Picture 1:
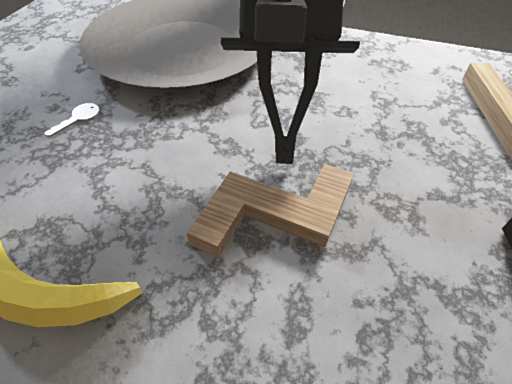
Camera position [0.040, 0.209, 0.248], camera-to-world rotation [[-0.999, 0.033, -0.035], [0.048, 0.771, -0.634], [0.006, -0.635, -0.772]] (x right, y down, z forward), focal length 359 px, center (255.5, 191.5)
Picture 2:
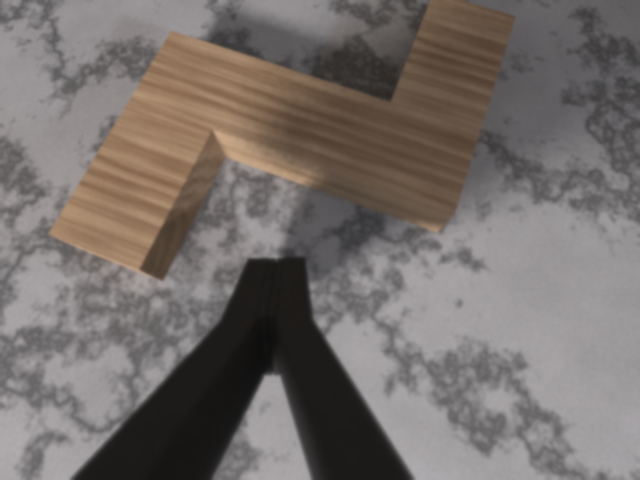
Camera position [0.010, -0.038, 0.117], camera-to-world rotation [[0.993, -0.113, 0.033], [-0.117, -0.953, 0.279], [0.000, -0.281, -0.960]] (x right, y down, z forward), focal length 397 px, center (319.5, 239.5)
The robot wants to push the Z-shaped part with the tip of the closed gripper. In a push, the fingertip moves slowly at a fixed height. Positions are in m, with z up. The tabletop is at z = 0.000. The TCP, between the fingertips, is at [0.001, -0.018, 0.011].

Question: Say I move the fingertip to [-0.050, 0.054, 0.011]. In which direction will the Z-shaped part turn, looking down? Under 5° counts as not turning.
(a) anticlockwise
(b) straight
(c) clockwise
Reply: c
